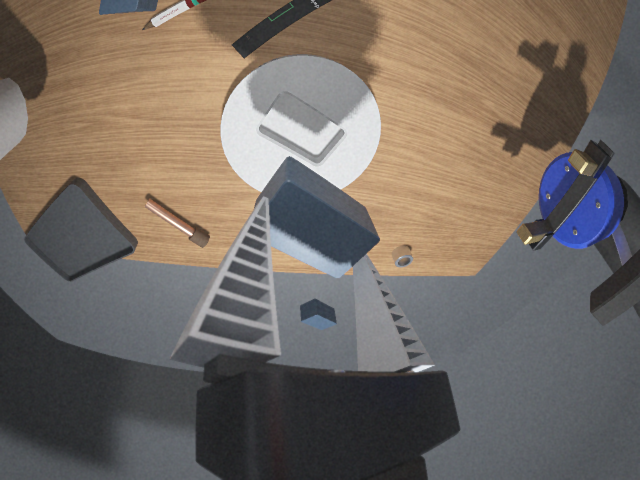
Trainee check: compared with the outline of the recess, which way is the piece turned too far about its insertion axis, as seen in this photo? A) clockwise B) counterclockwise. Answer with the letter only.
A

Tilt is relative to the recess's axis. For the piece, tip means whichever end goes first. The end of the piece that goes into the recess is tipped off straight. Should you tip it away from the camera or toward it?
toward

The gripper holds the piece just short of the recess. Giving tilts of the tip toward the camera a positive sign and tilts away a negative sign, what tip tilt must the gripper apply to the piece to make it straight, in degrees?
+8°

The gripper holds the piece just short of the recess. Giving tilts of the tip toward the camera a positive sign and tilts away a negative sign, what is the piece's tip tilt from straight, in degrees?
-8°

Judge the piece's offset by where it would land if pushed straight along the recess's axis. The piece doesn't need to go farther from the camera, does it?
No, it doesn't.
